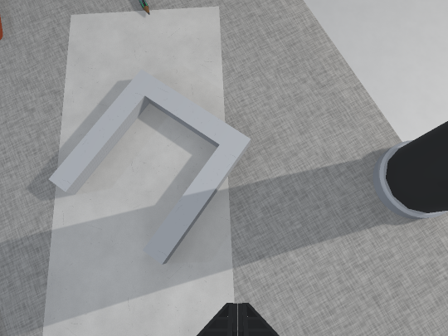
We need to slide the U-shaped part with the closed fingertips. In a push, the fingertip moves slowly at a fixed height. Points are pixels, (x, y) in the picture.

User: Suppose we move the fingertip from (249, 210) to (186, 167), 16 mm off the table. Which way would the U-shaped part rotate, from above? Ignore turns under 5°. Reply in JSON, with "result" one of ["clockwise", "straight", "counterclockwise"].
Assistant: {"result": "straight"}
